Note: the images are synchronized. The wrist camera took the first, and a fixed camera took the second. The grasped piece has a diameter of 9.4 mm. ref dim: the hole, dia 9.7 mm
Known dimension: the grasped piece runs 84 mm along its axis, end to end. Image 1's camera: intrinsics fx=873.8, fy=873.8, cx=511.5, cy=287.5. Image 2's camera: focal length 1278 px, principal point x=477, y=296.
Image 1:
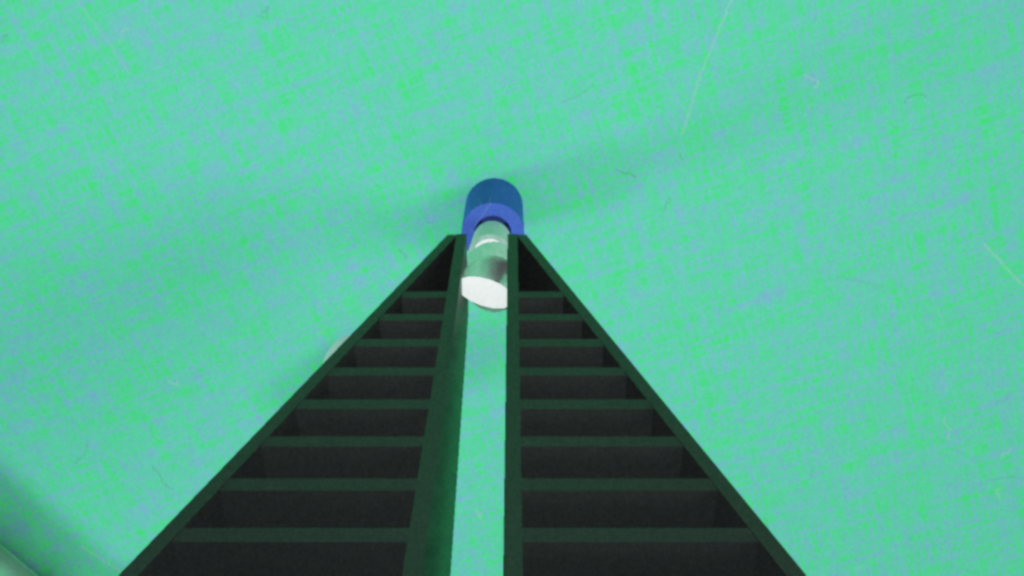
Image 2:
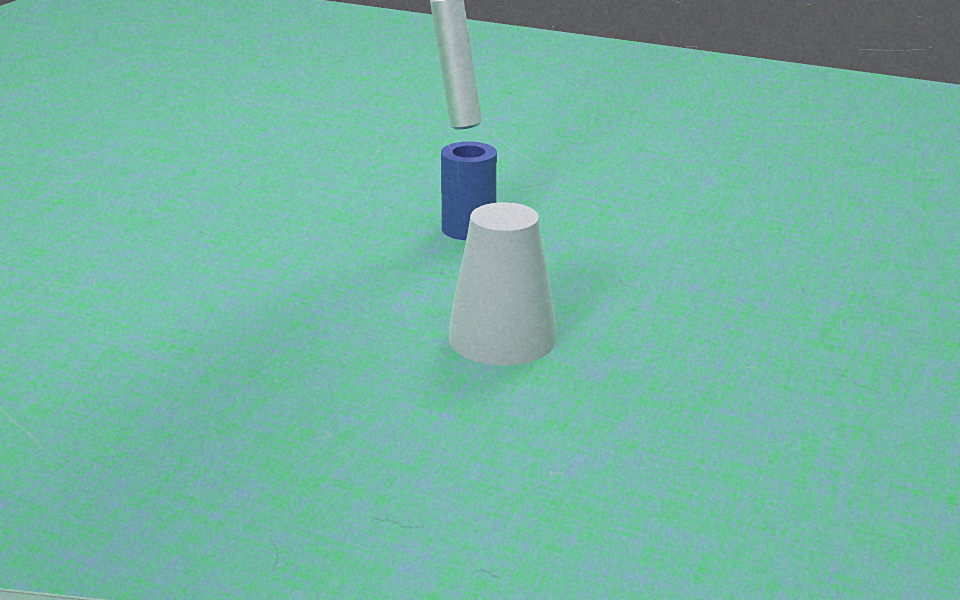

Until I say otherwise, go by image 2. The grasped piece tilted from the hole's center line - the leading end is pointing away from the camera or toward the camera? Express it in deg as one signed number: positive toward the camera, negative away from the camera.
10
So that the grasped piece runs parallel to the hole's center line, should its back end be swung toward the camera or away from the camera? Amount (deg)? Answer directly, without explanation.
10° toward
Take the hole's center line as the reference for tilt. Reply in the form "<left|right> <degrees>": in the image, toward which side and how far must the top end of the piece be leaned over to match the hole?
right 9
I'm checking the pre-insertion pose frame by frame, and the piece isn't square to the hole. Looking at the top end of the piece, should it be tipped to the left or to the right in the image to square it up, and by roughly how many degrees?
To the right, about 9°
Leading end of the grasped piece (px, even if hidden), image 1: x=492, y=239
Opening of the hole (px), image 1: x=492, y=233
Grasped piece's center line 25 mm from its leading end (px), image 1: x=490, y=250
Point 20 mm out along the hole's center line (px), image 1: x=491, y=259
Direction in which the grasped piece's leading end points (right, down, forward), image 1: [-0.01, -0.16, 0.99]
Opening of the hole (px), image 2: x=468, y=151
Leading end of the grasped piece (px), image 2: x=466, y=126
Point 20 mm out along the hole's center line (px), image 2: x=468, y=85
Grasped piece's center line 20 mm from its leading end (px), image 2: x=455, y=57
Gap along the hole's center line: 7.5 mm
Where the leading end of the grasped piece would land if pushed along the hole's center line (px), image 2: x=466, y=150
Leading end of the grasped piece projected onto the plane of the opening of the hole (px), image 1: x=492, y=229
